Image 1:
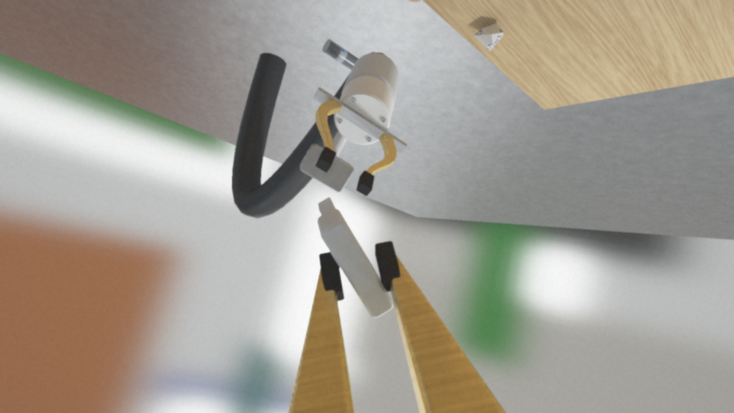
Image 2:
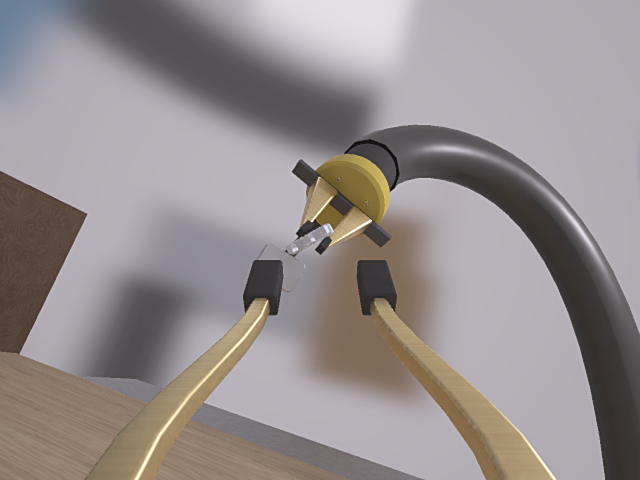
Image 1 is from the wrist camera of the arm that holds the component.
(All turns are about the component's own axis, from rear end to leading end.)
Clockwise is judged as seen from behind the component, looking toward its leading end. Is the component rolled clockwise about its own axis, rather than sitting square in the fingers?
No
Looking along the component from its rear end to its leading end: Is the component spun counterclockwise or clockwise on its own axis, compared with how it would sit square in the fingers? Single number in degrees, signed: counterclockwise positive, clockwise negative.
21
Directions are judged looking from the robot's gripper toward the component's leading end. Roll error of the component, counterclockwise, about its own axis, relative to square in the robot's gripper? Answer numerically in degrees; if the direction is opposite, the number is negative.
21
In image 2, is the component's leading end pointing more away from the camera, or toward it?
Toward
